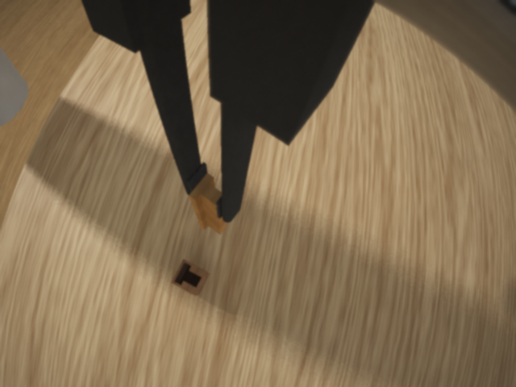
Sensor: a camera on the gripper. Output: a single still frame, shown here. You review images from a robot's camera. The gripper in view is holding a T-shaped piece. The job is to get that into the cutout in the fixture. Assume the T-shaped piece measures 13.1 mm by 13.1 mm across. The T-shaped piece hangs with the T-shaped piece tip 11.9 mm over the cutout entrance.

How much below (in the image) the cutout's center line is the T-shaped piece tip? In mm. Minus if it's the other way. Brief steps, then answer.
Tip at [214, 225], cutout at [189, 277]
Gap along the axis ≈ 11.9 mm
Pushed straight in, it lands at [215, 228]
Its miss has a component of 49.4 px up in the image
Scale that way ≈ 1.48 px/mm
Offset = 49.4 / 1.48 = 33.4 mm
Answer: -33.4
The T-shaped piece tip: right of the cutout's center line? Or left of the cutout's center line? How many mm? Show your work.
Tip at [214, 225], cutout at [189, 277]
Gap along the axis ≈ 11.9 mm
Pushed straight in, it lands at [215, 228]
Its miss has a component of 24.8 px right
Scale that way ≈ 1.49 px/mm
Offset = 24.8 / 1.49 = 16.6 mm
Answer: Right, 16.6 mm
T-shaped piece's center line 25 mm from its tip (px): [213, 215]
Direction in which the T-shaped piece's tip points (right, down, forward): [-0.10, 0.33, 0.94]
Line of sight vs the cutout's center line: 8 deg
